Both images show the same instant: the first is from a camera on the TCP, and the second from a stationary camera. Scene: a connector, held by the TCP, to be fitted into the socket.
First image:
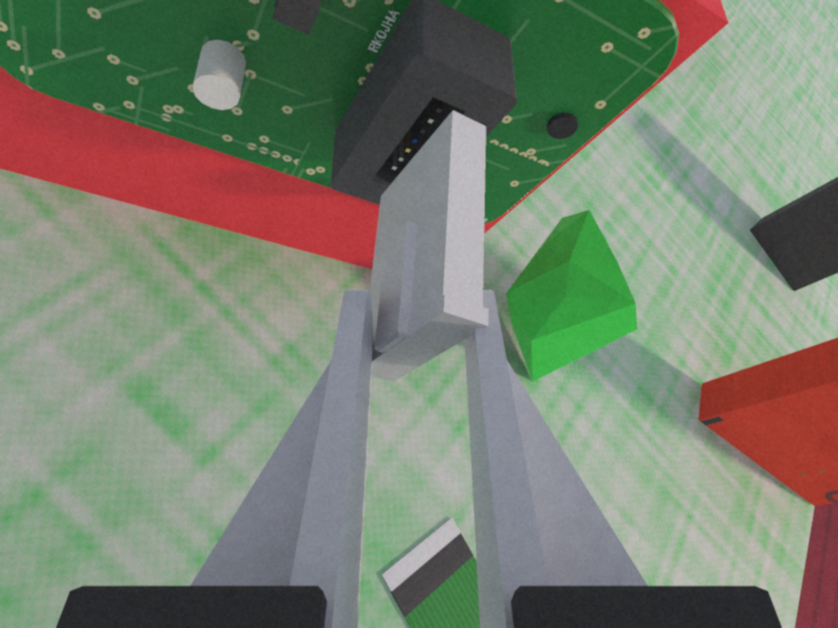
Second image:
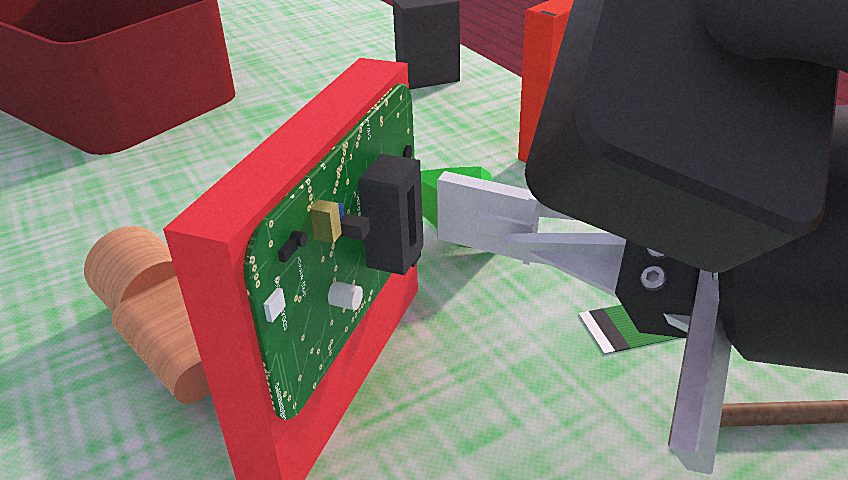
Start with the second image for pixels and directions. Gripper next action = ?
Swing the connector's tail end 3.2 deg toward the top of the picture, pivoting on its leading end. Shift the connector 5.4 mm toward the bottom of the picture and 6.6 mm to the far side. Then guide it straight in.

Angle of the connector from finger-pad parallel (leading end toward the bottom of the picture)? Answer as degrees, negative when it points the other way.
-3.7

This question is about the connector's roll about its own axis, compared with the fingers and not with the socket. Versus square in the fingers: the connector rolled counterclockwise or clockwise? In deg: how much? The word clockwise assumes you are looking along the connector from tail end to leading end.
29.4 deg clockwise
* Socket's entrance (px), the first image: (415, 148)
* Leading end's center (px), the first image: (428, 162)
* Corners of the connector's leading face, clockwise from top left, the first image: (453, 108), (485, 124), (409, 205), (381, 194)
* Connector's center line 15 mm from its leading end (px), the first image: (422, 252)
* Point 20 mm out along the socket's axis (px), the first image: (414, 254)
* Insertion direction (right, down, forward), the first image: [0.00, -0.90, 0.44]
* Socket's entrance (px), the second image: (411, 218)
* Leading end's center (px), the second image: (440, 205)
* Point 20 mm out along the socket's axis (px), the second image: (474, 230)
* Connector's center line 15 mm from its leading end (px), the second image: (488, 217)
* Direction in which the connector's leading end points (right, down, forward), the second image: [-0.91, -0.24, 0.34]
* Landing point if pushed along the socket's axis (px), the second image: (408, 199)
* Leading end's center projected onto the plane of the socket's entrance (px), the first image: (428, 109)

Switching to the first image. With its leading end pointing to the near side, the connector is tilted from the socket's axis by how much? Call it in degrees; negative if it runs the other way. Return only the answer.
-0.3

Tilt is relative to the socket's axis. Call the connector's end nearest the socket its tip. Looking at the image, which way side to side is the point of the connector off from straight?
Right

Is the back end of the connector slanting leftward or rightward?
It slants leftward.
